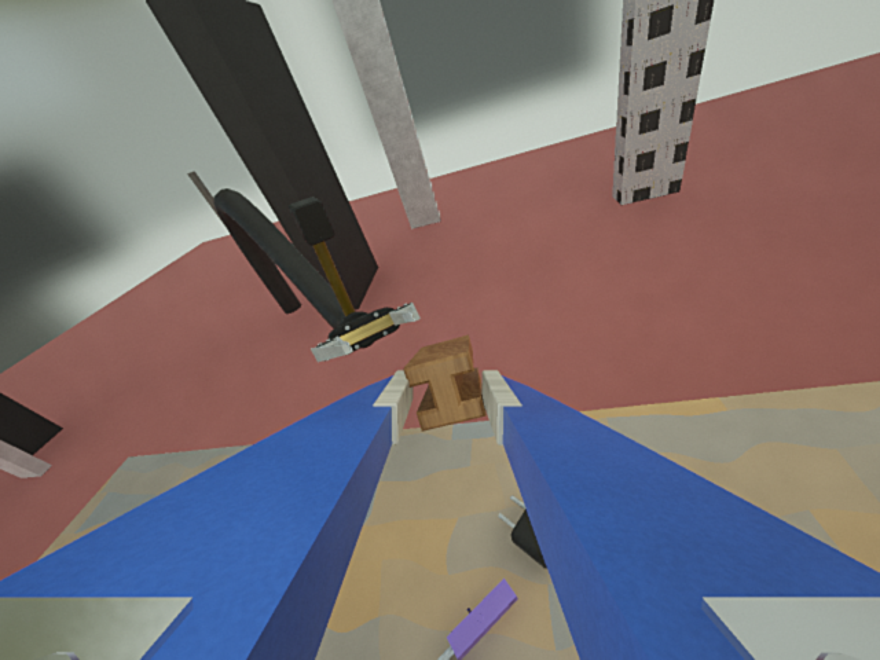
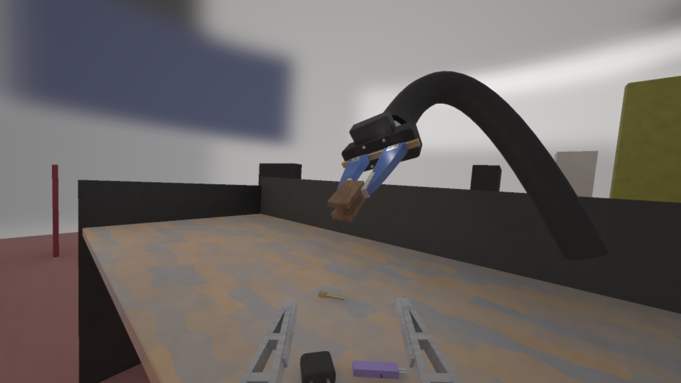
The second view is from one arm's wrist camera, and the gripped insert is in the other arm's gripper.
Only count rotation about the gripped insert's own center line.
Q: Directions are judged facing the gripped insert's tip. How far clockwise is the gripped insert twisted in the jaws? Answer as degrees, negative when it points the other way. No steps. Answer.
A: +16
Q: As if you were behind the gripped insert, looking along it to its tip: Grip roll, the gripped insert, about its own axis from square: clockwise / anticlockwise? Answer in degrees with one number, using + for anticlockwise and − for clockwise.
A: +16
